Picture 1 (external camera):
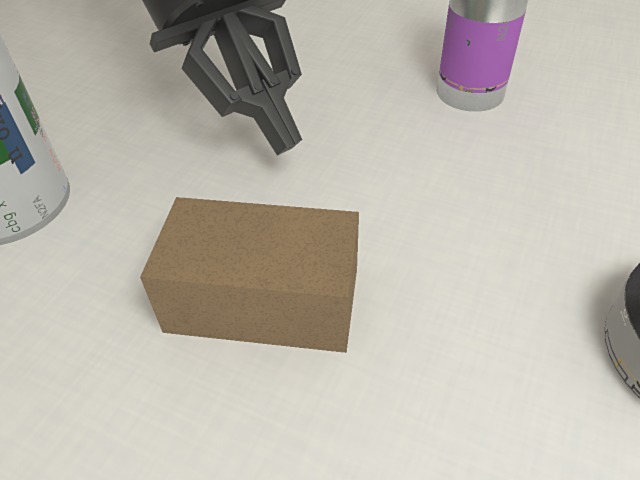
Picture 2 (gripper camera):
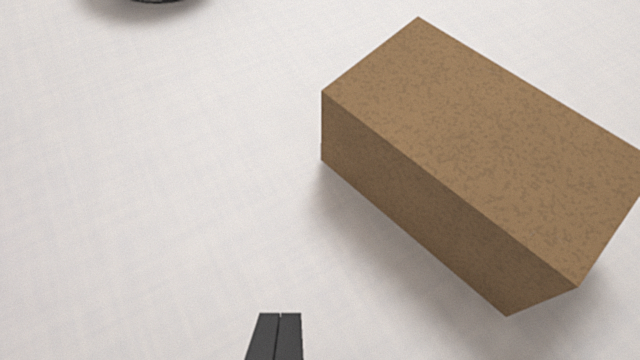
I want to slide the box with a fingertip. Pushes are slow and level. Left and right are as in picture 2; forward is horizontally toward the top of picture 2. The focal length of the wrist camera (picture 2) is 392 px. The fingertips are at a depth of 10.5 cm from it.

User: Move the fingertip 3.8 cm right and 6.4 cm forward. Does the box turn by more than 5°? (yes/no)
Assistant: yes

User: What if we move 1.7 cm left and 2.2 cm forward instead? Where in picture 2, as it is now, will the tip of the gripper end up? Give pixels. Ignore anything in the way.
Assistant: (227, 261)

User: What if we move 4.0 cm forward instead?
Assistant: (287, 205)

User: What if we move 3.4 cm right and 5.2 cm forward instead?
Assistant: (392, 172)

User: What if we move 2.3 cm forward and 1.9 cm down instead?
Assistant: (289, 274)
